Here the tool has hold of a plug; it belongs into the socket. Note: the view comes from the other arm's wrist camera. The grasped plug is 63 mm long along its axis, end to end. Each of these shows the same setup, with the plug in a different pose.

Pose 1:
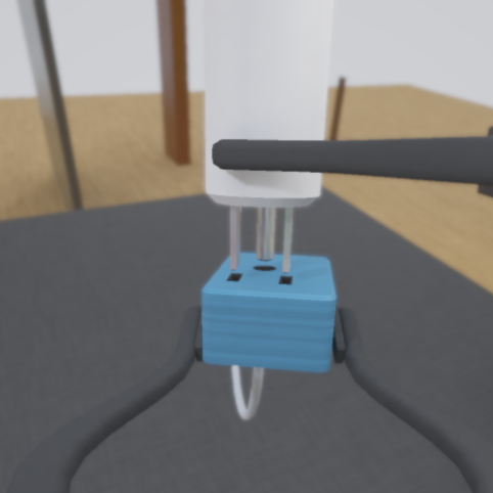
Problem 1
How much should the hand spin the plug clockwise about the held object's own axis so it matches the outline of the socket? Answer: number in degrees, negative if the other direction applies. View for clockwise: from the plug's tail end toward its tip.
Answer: 0.0
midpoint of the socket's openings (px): [262, 273]

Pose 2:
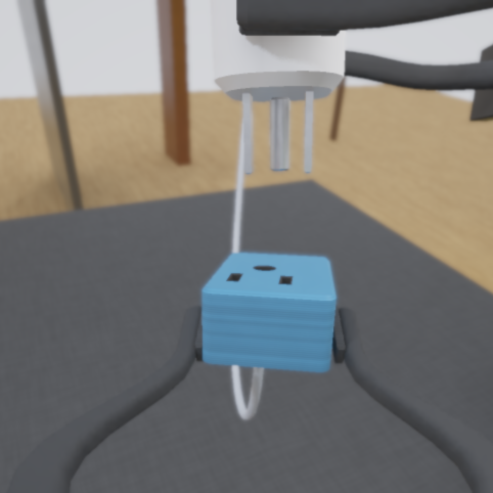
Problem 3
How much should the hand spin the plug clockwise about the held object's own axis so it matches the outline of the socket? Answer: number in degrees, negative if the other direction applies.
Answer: 2.0
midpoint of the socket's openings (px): [262, 273]

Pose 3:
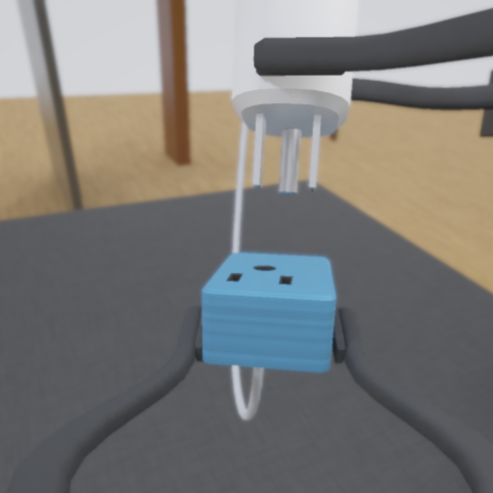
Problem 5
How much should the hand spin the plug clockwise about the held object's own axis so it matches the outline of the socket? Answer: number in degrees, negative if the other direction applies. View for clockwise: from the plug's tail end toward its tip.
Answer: -1.2
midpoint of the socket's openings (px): [262, 273]
